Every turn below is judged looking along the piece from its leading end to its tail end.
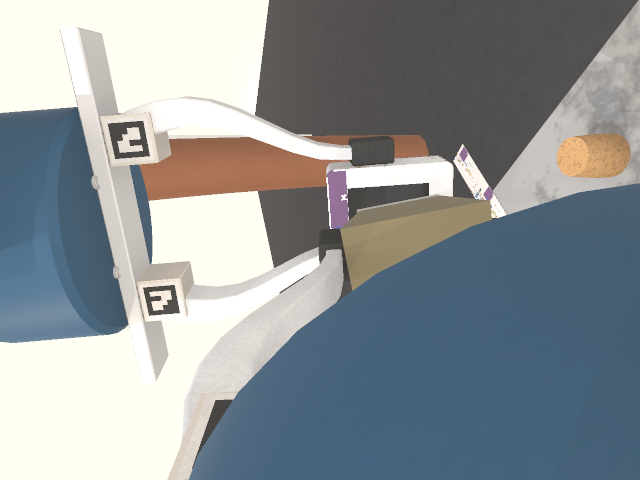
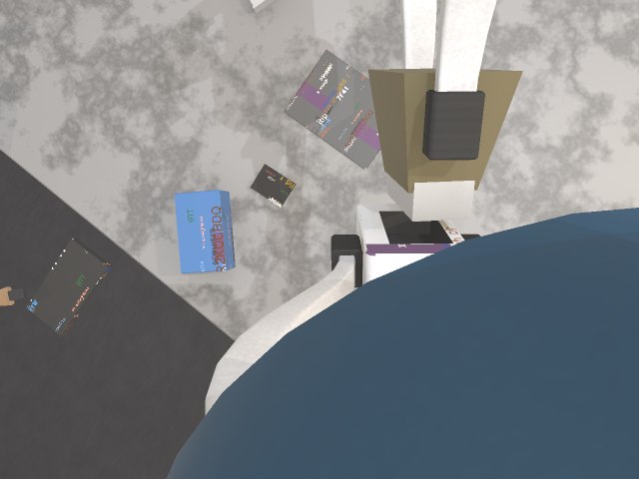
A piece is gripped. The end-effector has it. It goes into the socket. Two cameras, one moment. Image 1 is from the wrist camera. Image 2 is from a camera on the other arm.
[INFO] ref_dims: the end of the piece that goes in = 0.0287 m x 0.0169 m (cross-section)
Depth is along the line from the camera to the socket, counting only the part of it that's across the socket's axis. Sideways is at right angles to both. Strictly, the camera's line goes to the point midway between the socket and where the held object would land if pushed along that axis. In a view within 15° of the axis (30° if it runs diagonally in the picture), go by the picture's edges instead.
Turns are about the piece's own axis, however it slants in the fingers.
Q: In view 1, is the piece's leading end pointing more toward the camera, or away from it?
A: Away
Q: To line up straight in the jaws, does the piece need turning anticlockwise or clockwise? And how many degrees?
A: Anticlockwise, 7°
